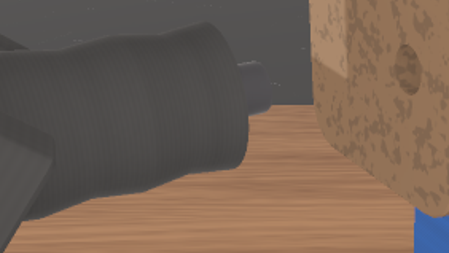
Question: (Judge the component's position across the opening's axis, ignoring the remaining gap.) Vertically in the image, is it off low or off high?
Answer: High
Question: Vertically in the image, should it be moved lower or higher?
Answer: Lower
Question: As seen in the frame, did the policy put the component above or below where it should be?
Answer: Above
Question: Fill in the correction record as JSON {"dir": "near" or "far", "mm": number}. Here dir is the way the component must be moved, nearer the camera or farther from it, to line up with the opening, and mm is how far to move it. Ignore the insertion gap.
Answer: {"dir": "far", "mm": 1.1}
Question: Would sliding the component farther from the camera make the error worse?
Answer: No
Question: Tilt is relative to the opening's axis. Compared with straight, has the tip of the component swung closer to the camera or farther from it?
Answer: farther
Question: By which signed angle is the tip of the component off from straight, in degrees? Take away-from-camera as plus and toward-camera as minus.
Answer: +6.3°
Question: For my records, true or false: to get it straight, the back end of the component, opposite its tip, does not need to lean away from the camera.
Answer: False
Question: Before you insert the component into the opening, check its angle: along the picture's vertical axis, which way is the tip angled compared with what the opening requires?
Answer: Up
